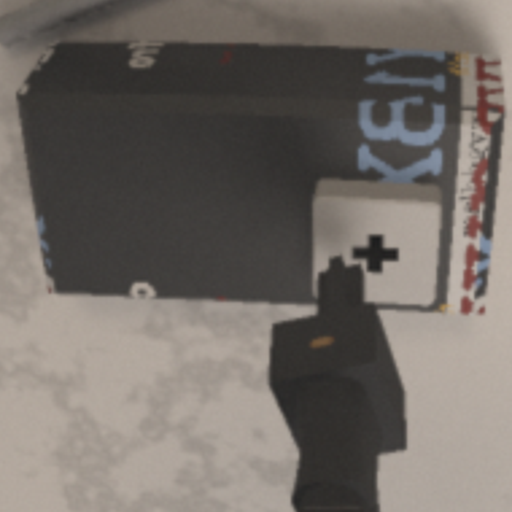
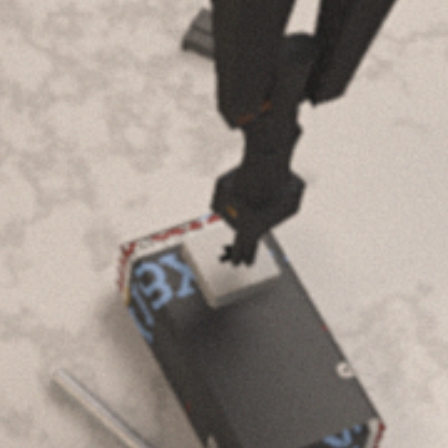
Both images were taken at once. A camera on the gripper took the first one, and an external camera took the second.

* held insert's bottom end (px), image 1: (341, 272)
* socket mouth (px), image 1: (375, 253)
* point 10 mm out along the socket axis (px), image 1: (371, 294)
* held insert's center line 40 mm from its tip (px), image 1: (338, 492)
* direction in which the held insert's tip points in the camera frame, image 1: [0.00, -0.73, 0.69]
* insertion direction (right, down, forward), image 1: [0.07, -0.67, 0.74]
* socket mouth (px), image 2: (231, 255)
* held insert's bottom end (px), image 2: (242, 258)
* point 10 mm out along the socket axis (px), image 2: (236, 232)
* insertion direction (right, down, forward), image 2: [-0.08, 0.49, 0.87]
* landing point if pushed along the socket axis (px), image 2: (239, 270)
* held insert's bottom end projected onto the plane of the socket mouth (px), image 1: (344, 251)
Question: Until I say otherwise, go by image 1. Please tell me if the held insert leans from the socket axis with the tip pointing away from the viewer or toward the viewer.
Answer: toward
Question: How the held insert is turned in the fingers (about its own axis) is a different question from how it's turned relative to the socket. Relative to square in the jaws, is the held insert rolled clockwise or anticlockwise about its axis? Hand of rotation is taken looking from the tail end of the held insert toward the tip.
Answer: anticlockwise
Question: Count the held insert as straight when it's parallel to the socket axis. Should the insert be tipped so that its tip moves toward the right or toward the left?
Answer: Its tip should move toward the right.
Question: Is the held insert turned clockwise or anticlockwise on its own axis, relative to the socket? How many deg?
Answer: anticlockwise, 15.9 deg
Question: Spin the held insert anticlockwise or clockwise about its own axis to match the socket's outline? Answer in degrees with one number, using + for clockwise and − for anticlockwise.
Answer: 15.9
